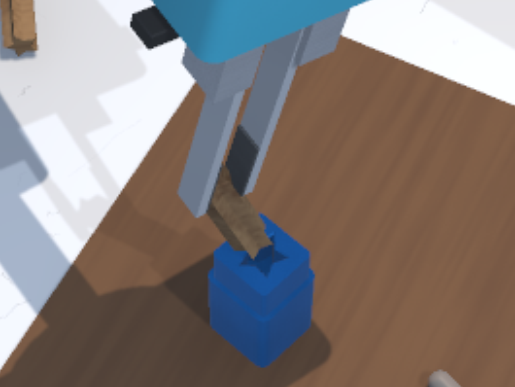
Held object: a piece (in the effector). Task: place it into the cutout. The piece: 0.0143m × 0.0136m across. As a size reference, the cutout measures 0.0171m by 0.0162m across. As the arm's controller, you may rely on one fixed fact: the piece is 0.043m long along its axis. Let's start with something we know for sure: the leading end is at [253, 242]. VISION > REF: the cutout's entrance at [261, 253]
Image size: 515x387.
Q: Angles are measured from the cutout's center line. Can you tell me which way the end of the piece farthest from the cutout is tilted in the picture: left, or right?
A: Left
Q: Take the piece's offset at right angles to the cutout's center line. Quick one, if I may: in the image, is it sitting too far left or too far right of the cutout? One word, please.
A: left
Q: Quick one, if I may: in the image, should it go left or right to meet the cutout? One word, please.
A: right
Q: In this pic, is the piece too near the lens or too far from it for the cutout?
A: Too far
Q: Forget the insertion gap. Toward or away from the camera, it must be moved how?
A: Toward the camera
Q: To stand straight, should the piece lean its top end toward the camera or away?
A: away
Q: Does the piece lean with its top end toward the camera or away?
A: toward
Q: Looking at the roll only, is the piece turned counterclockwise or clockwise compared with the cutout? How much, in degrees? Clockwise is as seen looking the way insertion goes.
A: 11 degrees clockwise
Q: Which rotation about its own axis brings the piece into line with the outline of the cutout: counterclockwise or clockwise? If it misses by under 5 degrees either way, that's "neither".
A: Counterclockwise
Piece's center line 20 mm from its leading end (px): [233, 214]
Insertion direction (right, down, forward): [-0.05, 0.53, 0.85]
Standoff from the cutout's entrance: 3 mm
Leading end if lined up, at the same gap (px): [262, 248]
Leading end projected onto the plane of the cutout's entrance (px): [253, 247]
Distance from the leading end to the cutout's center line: 4 mm
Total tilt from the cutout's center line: 20 degrees
